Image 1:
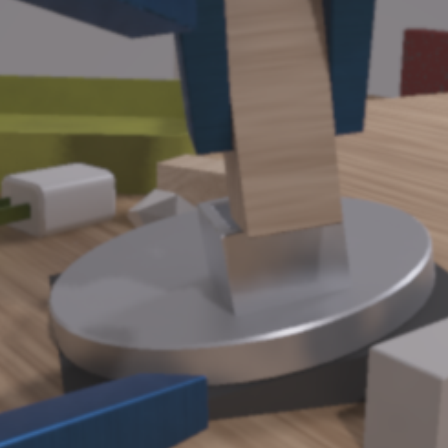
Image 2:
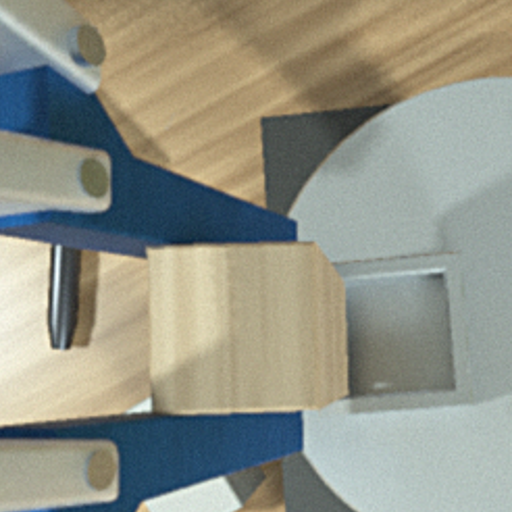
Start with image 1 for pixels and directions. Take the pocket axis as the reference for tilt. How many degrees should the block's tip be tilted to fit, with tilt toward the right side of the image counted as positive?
2°
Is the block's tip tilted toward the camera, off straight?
Yes.
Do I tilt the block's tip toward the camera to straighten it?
No.
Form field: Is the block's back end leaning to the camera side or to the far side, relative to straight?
The back end leans 5° to the far side.
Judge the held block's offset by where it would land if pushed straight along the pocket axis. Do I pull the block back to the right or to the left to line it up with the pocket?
left
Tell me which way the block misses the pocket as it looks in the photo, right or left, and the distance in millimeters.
Right, 4 millimeters
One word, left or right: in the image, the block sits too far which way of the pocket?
right
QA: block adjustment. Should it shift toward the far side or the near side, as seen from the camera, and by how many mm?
Far side, 19 mm
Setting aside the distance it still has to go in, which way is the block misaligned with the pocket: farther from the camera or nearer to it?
Nearer
